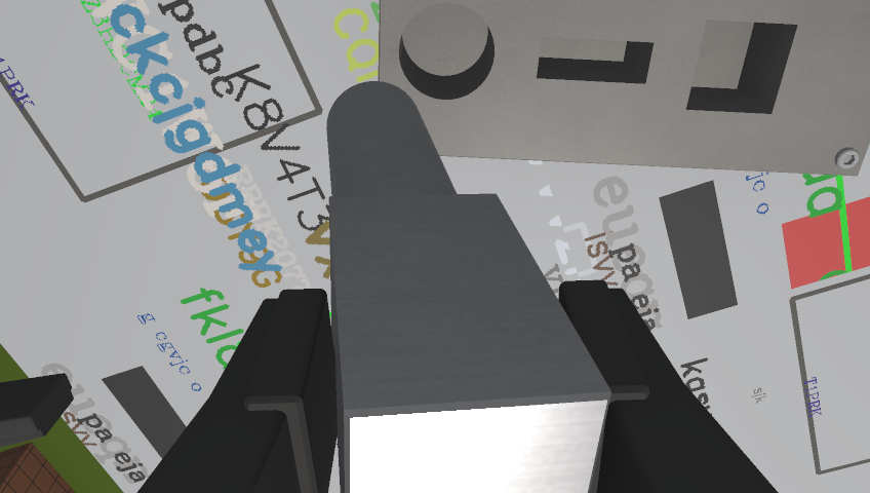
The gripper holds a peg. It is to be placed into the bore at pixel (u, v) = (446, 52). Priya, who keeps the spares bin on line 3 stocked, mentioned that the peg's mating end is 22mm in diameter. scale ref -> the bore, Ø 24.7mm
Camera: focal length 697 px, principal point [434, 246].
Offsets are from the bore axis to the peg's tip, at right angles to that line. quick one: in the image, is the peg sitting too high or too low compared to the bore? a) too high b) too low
b
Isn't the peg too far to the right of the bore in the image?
No
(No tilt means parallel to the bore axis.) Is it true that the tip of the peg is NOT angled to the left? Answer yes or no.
no
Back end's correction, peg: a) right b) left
b
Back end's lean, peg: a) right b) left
a
